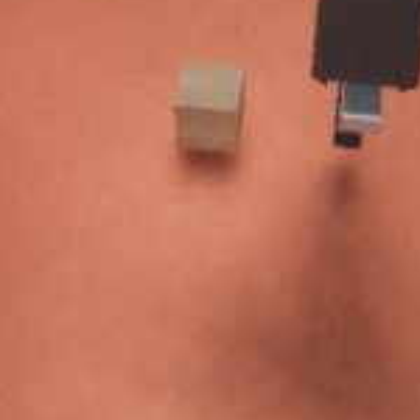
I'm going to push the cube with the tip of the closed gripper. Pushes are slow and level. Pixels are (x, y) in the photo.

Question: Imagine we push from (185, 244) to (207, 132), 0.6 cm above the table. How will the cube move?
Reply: It slides along with almost no turn.

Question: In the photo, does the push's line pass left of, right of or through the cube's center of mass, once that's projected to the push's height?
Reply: Through it

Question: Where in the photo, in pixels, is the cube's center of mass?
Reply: (210, 107)

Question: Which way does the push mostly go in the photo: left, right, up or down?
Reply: up
